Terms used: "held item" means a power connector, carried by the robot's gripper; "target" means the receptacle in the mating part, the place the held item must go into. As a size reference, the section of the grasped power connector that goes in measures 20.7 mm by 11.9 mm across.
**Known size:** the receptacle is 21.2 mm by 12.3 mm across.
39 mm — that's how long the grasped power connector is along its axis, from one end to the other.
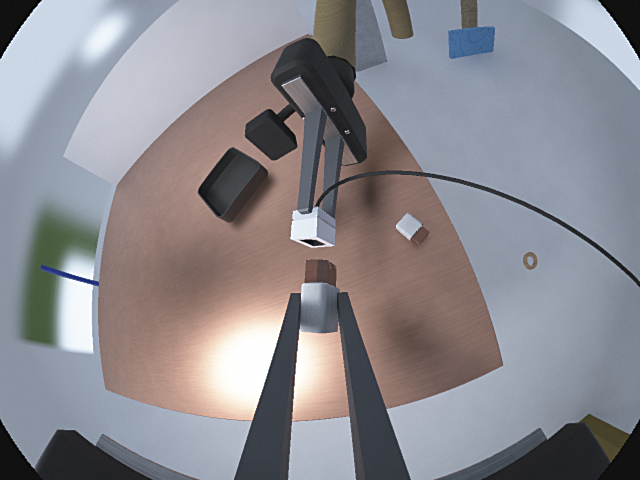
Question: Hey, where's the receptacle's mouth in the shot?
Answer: (313, 242)
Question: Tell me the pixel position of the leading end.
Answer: (323, 263)
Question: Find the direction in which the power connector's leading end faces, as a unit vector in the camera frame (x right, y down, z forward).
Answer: [0.05, -0.94, 0.33]
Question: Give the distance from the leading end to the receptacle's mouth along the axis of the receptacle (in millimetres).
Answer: 22 mm
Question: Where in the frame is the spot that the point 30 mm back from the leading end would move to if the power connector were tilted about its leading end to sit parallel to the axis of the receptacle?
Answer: (320, 315)
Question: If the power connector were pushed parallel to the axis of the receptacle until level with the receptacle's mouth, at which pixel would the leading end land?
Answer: (324, 227)
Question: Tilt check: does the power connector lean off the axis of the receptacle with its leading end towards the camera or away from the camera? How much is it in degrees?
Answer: Away, 5°
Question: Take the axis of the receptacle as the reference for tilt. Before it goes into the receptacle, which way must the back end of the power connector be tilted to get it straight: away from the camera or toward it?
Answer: The back end must be tilted 5° away from the camera.
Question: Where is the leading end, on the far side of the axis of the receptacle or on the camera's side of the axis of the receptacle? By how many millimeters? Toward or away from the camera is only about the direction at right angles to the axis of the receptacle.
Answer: Unclear from this view: probably between 49 mm to the camera's side and 34 mm to the camera's side. I'd look again from closer, or from another side.
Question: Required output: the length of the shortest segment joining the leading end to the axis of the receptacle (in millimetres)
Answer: 42 mm
